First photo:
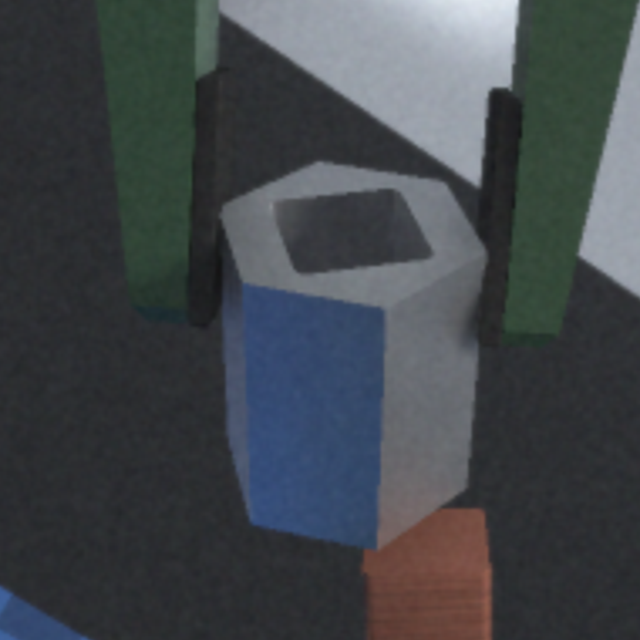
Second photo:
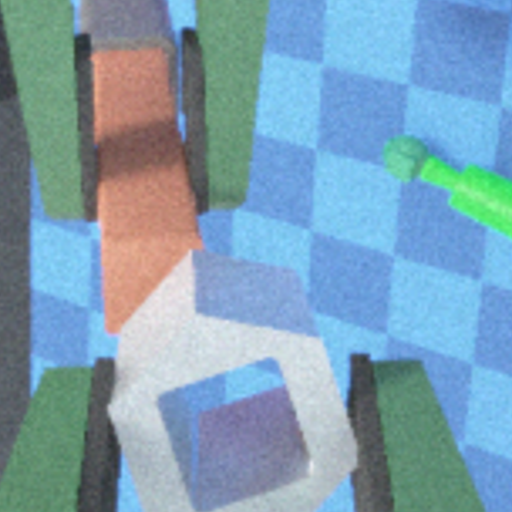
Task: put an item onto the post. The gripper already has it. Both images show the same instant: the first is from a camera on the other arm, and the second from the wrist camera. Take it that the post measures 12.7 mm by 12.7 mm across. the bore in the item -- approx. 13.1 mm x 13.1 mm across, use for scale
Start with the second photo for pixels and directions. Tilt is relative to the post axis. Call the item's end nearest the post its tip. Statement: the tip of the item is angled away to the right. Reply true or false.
true
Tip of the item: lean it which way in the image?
Left
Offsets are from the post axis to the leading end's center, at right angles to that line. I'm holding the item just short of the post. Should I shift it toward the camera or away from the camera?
I should shift it toward the camera.
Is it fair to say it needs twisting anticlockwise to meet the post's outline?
No
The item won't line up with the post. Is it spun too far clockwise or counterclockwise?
It's spun 16.1° too far counterclockwise.
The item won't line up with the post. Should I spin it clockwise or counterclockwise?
Spin it 16.1° clockwise.
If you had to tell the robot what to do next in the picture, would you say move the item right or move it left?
I'd say move it left.
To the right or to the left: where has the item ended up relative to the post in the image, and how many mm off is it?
To the right, 7.6 mm
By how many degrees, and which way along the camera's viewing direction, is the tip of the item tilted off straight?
14.7° away from the camera
